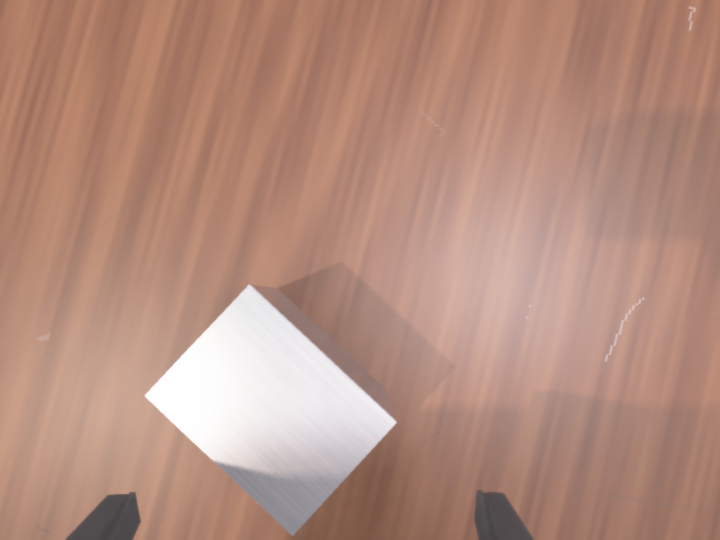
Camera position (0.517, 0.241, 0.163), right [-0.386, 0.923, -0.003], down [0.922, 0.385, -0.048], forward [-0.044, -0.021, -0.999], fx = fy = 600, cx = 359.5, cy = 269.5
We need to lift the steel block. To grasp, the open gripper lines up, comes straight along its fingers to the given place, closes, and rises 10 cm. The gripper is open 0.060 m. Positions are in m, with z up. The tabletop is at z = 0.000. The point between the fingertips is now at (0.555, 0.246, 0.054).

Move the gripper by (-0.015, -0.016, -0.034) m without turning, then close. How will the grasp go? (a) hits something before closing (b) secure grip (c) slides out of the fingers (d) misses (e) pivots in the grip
b

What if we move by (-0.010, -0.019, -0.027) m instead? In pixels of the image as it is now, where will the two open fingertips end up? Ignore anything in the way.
(124, 388) and (391, 387)

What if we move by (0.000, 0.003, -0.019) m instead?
(187, 481) and (473, 480)
